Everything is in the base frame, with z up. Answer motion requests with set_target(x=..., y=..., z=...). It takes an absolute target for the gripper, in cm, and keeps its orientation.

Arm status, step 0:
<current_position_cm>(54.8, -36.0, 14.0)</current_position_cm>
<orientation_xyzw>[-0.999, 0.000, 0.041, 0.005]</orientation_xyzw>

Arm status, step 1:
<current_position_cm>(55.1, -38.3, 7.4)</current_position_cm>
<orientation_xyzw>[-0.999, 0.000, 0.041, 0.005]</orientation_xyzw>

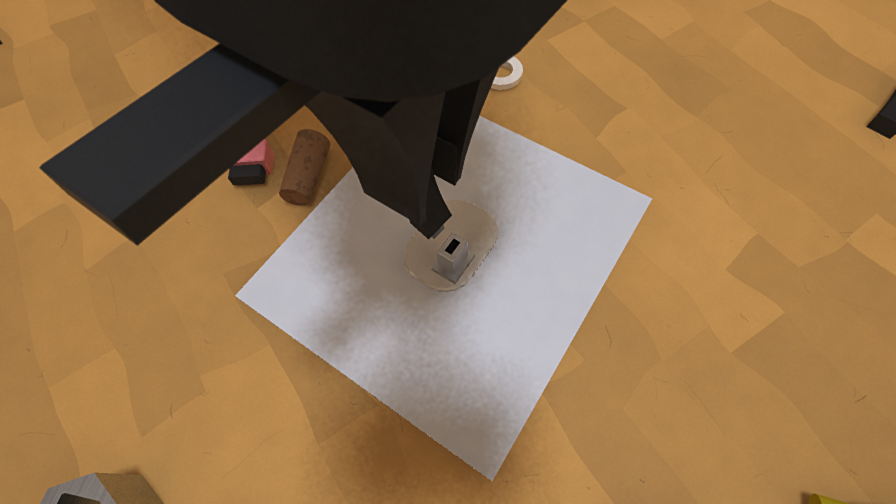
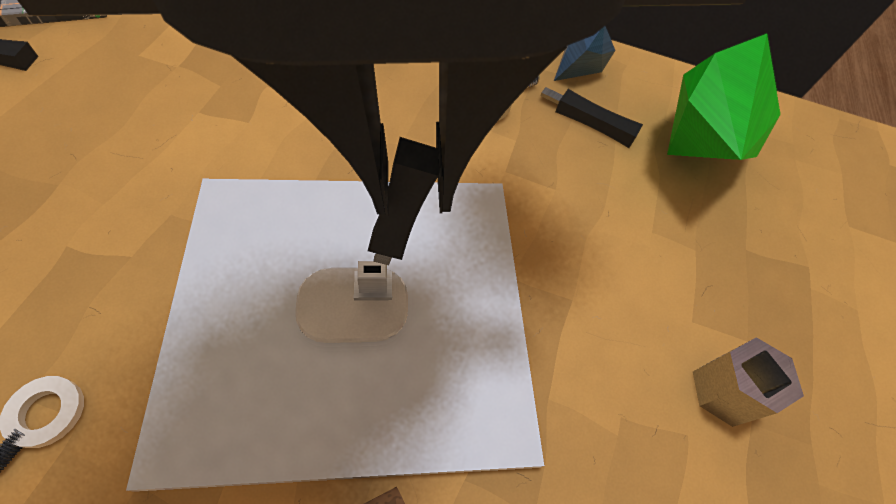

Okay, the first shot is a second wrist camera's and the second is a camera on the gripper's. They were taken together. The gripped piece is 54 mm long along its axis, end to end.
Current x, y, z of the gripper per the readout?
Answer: (55.1, -38.3, 7.4)
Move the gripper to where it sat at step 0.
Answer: set_target(x=54.8, y=-36.0, z=14.0)
